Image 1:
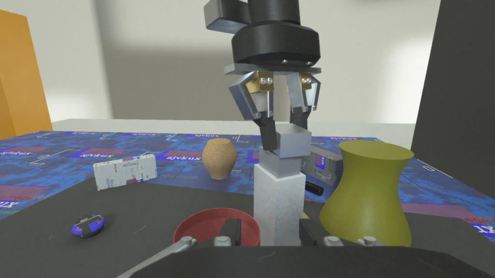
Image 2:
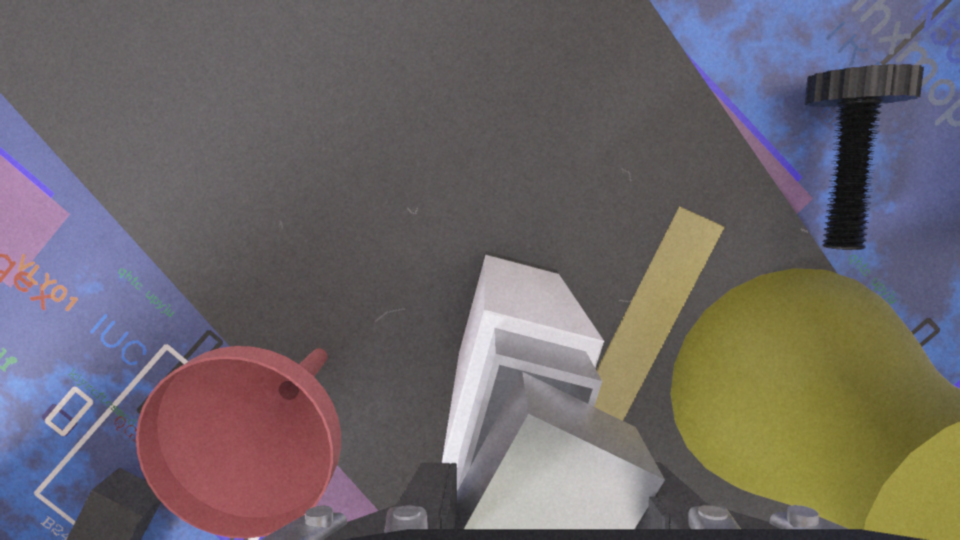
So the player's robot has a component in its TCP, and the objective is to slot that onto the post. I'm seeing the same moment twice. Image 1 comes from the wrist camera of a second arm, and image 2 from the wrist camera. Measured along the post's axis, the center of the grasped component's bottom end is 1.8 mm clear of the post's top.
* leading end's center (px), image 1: [286, 149]
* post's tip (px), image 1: [279, 150]
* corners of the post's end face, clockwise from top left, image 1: [259, 146], [279, 143], [301, 154], [278, 157]
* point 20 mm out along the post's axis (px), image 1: [280, 131]
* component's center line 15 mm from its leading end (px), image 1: [286, 135]
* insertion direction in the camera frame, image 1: [0.00, 0.96, 0.26]
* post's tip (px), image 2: [526, 442]
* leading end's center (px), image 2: [536, 474]
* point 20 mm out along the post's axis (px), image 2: [533, 490]
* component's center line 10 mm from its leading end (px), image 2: [539, 499]
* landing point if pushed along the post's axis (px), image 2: [535, 470]
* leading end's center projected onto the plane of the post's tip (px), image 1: [286, 151]
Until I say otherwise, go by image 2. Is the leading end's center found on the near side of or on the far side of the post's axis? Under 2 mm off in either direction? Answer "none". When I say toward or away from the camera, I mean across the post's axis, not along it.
far side
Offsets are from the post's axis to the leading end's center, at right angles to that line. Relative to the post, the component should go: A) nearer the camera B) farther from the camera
A
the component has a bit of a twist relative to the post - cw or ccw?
cw
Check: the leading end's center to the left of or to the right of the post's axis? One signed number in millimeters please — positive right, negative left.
+1.2
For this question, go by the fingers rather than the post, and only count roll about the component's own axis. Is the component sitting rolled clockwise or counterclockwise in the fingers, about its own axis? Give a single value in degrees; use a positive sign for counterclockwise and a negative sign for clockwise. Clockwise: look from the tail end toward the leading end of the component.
-27
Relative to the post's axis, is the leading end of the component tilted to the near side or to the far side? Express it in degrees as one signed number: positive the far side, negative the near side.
0
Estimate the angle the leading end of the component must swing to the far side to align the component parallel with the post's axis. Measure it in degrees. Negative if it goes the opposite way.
0
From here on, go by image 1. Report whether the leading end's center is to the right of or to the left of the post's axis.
right
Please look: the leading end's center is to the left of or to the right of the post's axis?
right
